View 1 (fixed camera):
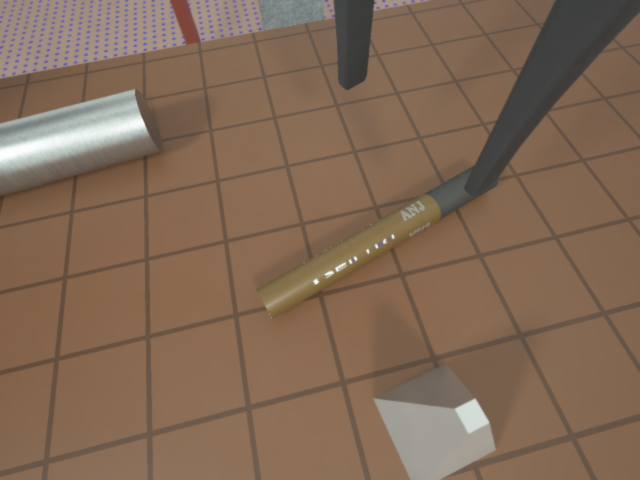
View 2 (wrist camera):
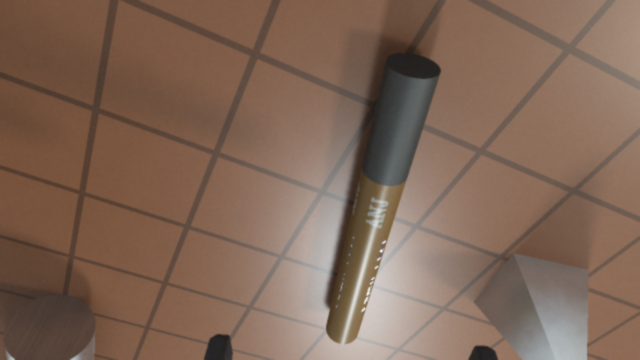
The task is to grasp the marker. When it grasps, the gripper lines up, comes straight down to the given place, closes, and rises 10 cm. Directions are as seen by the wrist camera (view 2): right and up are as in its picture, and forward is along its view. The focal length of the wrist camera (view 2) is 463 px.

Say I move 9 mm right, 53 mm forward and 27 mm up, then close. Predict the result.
It's held firmly, and lifts cleanly.

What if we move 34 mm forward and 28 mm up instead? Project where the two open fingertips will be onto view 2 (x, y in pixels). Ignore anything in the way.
(250, 230) and (438, 239)

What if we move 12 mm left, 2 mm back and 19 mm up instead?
(184, 278) and (426, 289)

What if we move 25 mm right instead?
(322, 344) and (561, 355)
